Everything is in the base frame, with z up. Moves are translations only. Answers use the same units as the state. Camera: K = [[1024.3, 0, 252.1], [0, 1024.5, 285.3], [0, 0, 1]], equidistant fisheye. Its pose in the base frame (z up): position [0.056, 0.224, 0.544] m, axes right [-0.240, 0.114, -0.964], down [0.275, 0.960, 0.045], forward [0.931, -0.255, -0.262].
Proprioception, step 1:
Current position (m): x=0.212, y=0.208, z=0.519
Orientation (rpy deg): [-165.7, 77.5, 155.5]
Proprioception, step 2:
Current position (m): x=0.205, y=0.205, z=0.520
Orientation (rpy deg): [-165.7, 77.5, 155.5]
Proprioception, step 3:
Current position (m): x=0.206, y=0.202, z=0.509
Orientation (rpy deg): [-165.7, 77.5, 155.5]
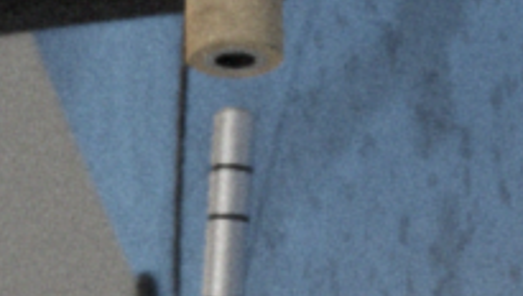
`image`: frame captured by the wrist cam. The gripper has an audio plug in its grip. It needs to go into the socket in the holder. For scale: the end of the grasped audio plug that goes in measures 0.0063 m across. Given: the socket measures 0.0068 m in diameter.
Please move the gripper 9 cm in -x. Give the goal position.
x=0.116, y=0.202, z=0.509
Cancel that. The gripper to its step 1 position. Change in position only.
x=0.006, y=0.006, z=0.010
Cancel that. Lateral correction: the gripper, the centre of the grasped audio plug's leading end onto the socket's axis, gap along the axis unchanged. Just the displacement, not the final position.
x=0.003, y=0.000, z=-0.001
